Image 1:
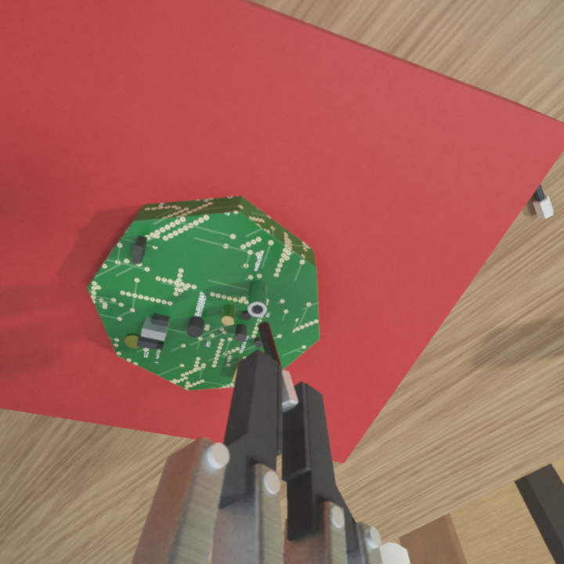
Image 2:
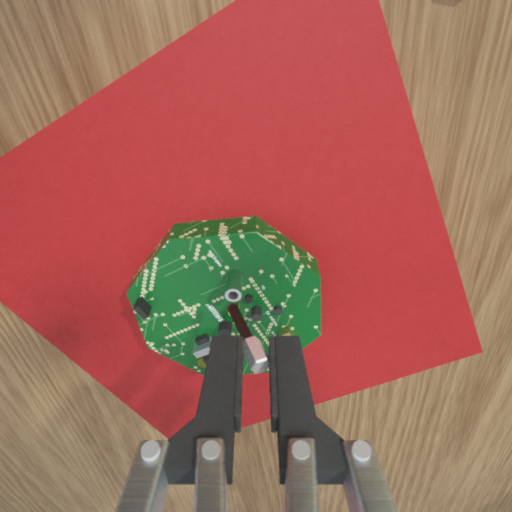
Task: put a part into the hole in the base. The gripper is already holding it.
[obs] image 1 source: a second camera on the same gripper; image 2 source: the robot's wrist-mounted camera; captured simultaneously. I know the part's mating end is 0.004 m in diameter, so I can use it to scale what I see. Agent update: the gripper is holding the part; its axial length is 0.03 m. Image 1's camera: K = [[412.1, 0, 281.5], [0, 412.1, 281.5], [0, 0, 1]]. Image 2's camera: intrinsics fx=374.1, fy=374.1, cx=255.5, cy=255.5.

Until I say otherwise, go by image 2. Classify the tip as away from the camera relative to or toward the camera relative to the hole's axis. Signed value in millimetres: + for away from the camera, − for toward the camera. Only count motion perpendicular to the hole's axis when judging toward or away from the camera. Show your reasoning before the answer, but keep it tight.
Image 2: tip at (232, 307), hole at (233, 295)
Image 1: tip at (263, 325), hole at (257, 309)
Let g be the gap along the axis, d the offset away from image 2's camera, and s the offset to the right in image 2
s ≈ 0.1 mm
In image 2 it looks 4.7 mm out along the axis: 0.65 g + 0.76 d = 4.7
In image 1 it looks 2.2 mm across the axis (right is positive): -0.74 d + 0.67 s = 2.2
Solving: g = 10.6 mm, d = -2.9 mm
Answer: -2.9

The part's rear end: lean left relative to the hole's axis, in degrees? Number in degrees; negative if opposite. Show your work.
Tip at (232, 307)
20 mm back along its center line: (251, 345)
If it were straight, that would be at (229, 347)
The difference has a component of 21.5 px right
At about 2.93 px/mm, that's 21.5 / 2.93 = 7.3 mm
Its rear end leans asin(7.3 / 20) = 21° that way, so its tip points left
Answer: -21

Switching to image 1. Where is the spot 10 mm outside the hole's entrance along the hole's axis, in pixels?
(256, 327)

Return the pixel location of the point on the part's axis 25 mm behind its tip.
(282, 393)

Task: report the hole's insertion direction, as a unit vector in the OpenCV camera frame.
[-0.03, -0.57, 0.82]

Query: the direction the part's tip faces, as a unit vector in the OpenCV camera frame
[-0.26, -0.76, 0.60]

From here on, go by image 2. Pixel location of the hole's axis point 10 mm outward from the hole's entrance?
(231, 312)

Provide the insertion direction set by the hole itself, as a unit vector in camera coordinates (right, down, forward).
[0.00, -0.56, 0.83]

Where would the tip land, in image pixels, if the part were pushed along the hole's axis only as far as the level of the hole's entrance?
(233, 290)

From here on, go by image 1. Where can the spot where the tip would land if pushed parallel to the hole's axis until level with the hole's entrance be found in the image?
(263, 305)

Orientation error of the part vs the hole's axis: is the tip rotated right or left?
left

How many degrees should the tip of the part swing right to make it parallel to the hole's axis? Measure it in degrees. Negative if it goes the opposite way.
+14
